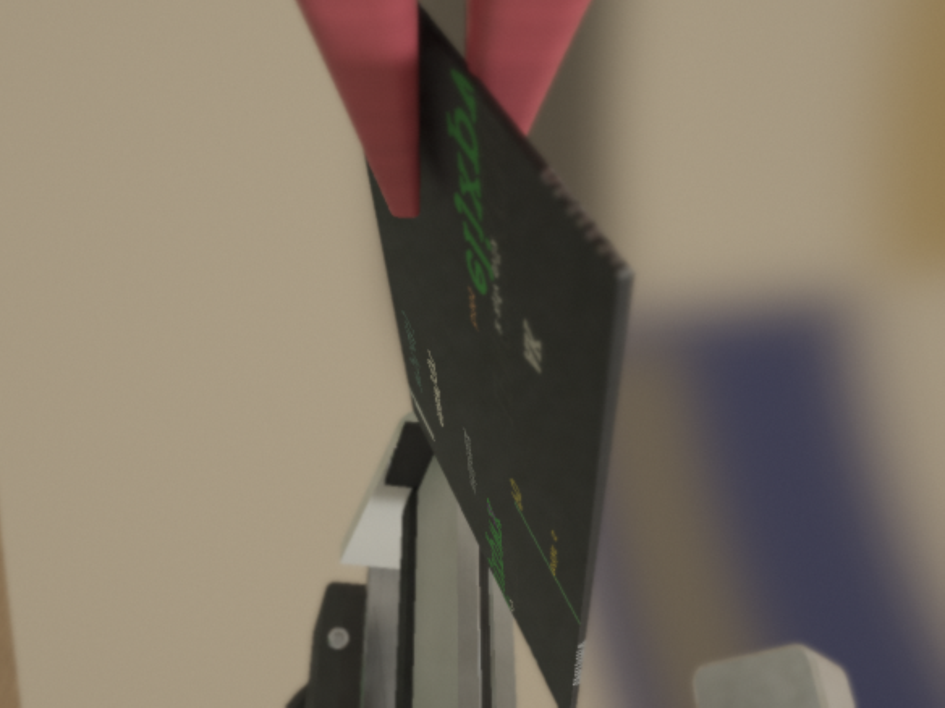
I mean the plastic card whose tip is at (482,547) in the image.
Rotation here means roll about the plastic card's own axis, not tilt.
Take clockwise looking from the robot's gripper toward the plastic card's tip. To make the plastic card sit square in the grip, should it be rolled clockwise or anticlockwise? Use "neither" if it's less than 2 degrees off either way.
clockwise
